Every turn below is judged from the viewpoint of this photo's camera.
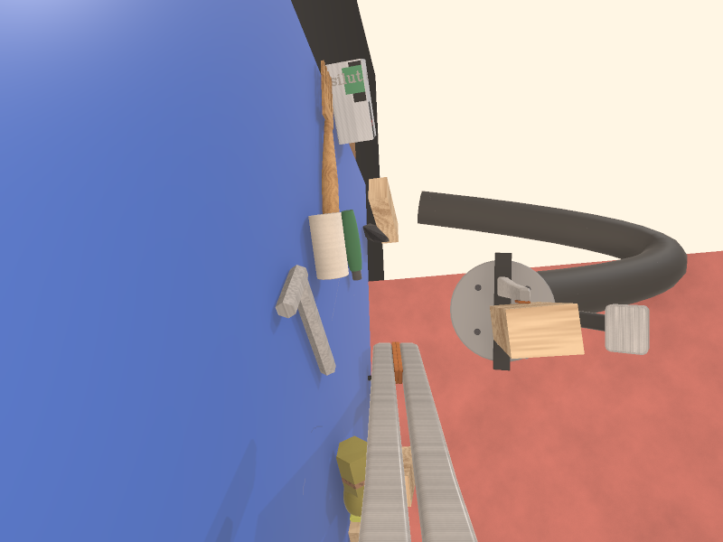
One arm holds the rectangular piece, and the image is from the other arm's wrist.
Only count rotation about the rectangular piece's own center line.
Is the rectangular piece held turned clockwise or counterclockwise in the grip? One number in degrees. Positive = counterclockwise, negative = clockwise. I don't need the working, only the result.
7
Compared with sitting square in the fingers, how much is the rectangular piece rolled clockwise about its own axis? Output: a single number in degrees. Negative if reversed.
-7
